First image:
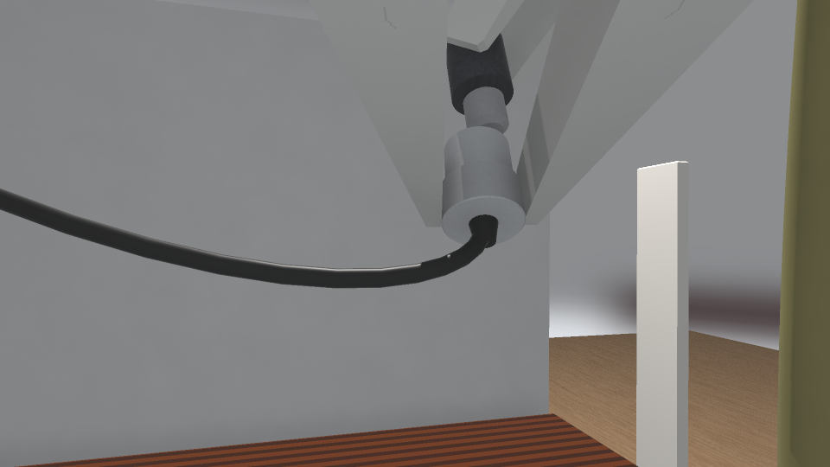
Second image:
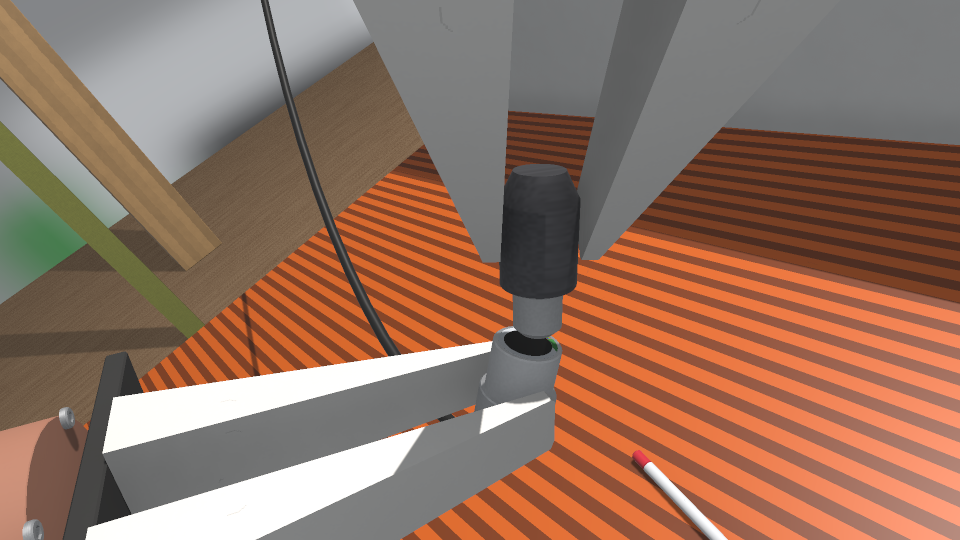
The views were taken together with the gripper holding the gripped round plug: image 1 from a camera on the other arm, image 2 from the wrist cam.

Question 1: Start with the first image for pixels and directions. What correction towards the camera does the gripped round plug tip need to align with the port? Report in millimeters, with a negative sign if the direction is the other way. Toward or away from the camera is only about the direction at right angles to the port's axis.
0
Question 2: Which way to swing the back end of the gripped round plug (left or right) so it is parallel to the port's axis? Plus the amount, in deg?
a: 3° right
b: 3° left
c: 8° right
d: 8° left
a
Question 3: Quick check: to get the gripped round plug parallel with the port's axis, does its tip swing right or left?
Left
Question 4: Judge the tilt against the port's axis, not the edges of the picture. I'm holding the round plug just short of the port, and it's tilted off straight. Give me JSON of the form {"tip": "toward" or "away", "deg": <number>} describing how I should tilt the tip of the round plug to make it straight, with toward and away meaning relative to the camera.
{"tip": "toward", "deg": 10}
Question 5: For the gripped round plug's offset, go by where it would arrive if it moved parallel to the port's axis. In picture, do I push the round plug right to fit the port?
No
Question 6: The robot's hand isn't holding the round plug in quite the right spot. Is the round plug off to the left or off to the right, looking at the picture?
It's off to the right.
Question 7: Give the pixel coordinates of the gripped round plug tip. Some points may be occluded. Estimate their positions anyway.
[488, 132]
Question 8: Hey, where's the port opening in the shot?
[476, 149]
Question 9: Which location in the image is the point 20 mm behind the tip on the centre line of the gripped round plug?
[480, 82]
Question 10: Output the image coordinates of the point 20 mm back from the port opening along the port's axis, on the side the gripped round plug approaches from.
[471, 105]
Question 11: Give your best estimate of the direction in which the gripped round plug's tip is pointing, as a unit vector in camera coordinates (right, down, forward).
[0.08, 0.89, -0.45]
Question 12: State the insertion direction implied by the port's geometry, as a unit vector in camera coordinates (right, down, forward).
[0.00, 0.81, -0.58]
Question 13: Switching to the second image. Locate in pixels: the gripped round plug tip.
[537, 330]
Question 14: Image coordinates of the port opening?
[528, 342]
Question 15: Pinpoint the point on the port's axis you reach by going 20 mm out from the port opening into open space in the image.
[542, 276]
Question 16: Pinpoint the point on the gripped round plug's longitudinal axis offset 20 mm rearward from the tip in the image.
[538, 260]
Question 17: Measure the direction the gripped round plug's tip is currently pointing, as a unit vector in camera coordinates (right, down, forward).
[0.02, 0.92, 0.39]
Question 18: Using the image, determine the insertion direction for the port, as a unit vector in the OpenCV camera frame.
[-0.15, 0.91, 0.39]
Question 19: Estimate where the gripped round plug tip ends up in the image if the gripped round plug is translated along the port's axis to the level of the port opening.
[532, 351]
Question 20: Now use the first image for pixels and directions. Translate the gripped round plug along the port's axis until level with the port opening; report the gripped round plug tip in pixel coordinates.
[490, 147]
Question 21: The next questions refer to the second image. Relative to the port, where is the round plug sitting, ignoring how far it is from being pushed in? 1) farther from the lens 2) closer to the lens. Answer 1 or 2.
2
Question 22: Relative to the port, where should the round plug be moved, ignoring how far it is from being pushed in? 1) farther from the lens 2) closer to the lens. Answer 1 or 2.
1
